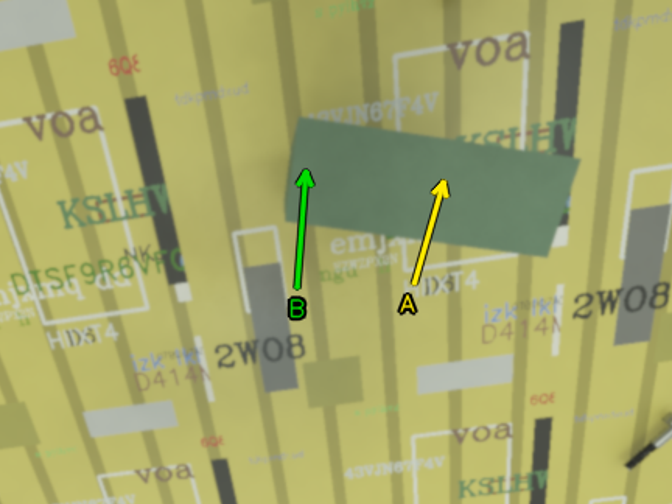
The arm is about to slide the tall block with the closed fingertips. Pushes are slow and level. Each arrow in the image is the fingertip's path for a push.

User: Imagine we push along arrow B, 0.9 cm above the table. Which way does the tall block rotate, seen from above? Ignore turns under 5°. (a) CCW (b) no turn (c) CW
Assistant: c
